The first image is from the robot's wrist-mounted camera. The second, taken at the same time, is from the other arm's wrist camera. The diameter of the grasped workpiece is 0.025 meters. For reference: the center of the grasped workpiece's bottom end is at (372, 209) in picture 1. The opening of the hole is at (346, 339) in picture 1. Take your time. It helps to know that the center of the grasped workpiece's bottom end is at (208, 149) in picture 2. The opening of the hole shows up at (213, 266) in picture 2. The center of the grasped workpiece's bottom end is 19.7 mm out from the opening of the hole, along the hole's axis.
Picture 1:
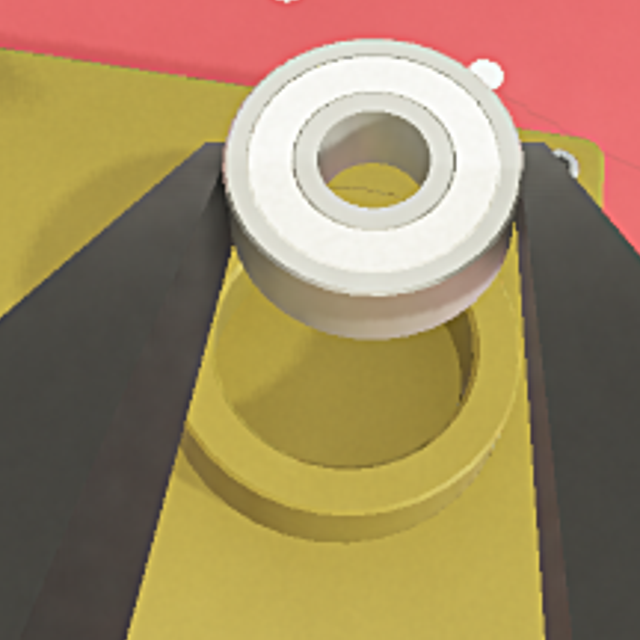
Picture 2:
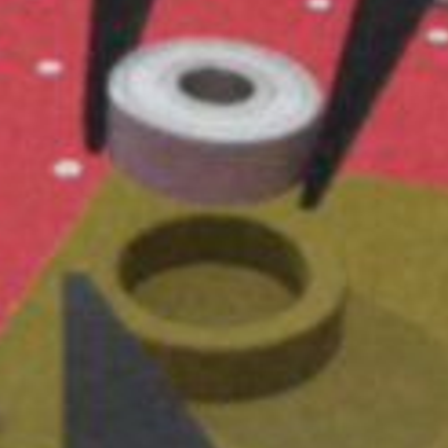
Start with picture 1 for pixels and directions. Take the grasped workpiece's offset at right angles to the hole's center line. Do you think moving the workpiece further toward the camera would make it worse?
No
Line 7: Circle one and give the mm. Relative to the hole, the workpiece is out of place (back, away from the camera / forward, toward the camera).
Back, away from the camera, 4 mm
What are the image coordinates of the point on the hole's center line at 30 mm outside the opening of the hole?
(380, 184)
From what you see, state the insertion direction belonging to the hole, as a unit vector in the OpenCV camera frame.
[-0.16, 0.52, 0.84]
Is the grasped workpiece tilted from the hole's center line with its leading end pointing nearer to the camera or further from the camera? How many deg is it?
1.2° further
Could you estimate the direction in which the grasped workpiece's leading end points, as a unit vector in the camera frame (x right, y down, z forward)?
[-0.06, 0.52, 0.85]
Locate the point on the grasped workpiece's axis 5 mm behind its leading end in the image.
(373, 180)
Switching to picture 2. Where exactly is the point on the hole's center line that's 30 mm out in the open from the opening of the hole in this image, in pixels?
(219, 59)
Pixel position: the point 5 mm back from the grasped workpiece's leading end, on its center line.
(212, 112)
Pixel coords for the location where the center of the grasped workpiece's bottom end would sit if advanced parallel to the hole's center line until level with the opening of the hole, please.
(205, 281)
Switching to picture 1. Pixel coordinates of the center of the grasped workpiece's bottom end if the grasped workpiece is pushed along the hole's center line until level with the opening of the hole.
(351, 306)
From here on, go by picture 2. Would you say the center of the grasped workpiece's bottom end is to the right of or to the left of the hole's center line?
Left
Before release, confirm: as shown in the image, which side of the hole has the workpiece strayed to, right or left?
Left
